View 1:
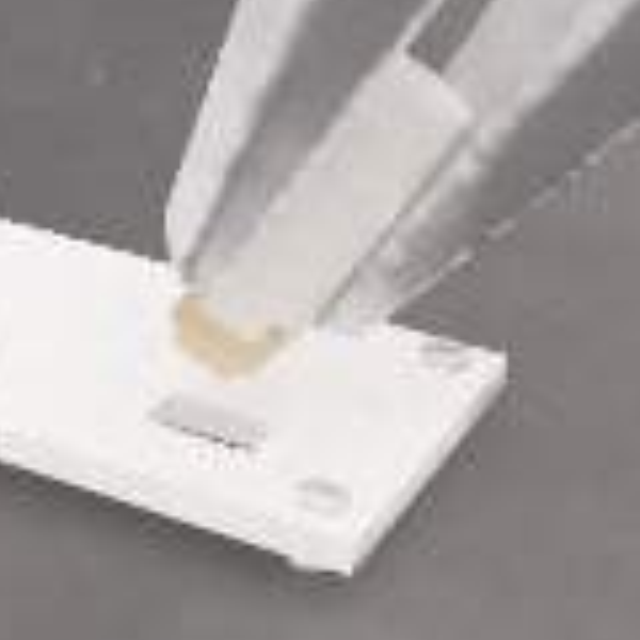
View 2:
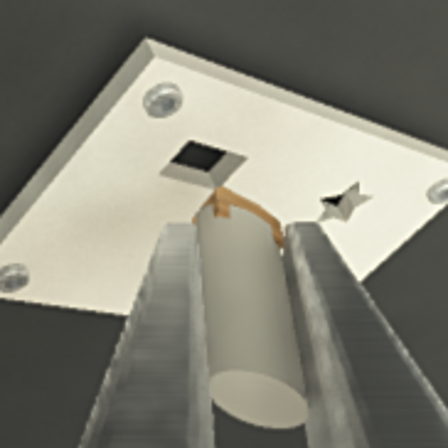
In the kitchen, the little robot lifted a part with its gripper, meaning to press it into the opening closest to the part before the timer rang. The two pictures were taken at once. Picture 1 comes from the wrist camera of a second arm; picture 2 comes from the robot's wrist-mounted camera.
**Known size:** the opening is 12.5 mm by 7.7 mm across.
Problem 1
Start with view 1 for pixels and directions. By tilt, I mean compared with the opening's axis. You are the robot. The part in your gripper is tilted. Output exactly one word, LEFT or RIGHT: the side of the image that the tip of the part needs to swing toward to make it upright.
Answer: RIGHT
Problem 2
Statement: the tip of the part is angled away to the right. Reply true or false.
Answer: false
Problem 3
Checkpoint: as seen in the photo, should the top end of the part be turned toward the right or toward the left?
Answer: left
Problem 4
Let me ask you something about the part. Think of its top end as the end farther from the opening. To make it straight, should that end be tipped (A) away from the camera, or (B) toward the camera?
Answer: A
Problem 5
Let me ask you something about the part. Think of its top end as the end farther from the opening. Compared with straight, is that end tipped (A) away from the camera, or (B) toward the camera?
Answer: B
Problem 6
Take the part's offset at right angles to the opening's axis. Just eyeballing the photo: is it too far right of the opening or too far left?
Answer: It's too far left.
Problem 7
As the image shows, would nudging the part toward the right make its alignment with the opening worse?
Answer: No
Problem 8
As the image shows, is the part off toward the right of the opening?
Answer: No
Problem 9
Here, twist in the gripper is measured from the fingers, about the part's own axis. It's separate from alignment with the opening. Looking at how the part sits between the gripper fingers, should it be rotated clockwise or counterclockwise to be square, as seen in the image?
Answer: Counterclockwise
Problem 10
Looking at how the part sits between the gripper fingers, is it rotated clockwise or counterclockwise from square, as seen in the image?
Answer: Clockwise
